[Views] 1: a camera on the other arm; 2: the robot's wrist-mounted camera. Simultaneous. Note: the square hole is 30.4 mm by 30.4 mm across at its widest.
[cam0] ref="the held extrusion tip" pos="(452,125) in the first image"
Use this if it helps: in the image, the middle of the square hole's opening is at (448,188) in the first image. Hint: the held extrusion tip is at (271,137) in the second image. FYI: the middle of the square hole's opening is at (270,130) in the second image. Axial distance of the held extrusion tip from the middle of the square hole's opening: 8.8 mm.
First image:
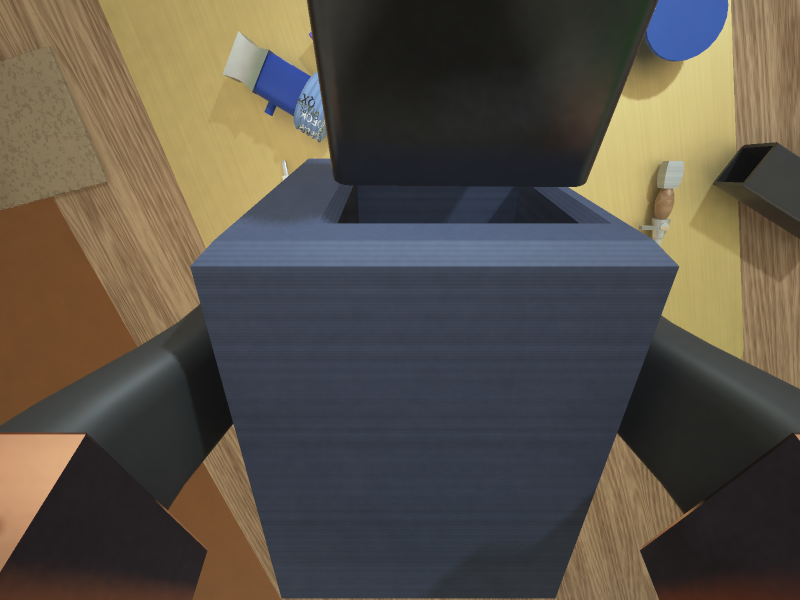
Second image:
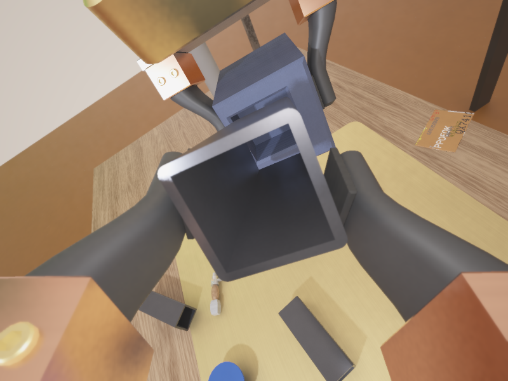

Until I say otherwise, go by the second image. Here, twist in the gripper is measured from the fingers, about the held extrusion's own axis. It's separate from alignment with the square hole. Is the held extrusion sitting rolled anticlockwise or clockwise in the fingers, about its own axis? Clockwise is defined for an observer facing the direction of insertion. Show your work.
Across its leading end, its midline runs from (244,149) to (300,125)
Square in the fingers, that would run from (241,137) to (302,138)
So it's rolled about 25° anticlockwise
Final answer: Anticlockwise
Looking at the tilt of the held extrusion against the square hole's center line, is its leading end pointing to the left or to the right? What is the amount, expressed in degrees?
Right, 4°
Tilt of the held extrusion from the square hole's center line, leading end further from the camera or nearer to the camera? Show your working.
If it were straight, the held extrusion would be seen about 29° from end-on
It's seen about 10° from end-on
Its back end leans 29 - 10 = 19° nearer to the camera, so its leading end points further from the camera
Final answer: Further
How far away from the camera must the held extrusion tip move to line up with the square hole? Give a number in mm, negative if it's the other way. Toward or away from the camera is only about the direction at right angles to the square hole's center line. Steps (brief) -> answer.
The second image: leading end at (271,137), square hole at (270,130)
The first image: leading end at (452,125), square hole at (448,188)
Let g be the gap along the axis, d the offset away from the second image's camera, and s the offset to the right in the second image
s ≈ 0.0 mm
In the second image it looks 3.9 mm out along the axis: 0.45 g + 0.89 d = 3.9
In the first image it looks 8.5 mm out along the axis: 0.97 g + 0.22 d + 0.03 s = 8.5
Solving: g = 8.8 mm, d = -0.1 mm
Final answer: +0.1
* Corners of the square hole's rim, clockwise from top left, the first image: (356,169), (521,169), (592,219), (332,219)
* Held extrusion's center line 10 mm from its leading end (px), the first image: (460,43)
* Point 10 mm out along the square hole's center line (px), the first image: (452,115)
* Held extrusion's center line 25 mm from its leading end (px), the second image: (268,148)
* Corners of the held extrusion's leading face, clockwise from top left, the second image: (231,122), (288,95), (310,153), (256,175)
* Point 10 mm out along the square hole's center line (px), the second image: (271,139)
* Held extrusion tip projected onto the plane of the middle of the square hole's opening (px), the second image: (269,129)
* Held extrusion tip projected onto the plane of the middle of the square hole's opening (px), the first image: (448,188)
